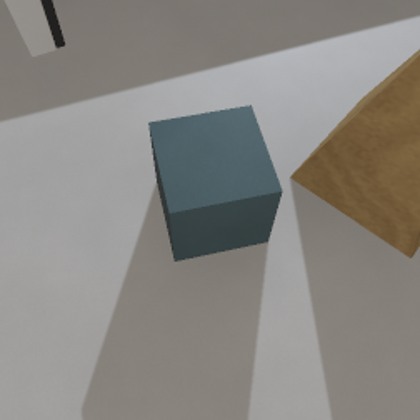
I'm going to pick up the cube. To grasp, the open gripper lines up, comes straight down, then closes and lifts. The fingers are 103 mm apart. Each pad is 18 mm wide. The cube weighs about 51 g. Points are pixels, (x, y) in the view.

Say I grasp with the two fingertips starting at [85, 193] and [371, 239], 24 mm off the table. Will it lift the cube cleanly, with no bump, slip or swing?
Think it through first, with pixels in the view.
Way in: clear.
The fingers overlap it by 14 mm from their tips.
Width at the pads: 43 mm
Once gripped, the pads press on it about 10° from head-on.
Weight: about 51 g
Center of mass: [211, 185], 14 mm horizontally from the middle of where it's gripped
The pads can hold that.
Answer: Yes
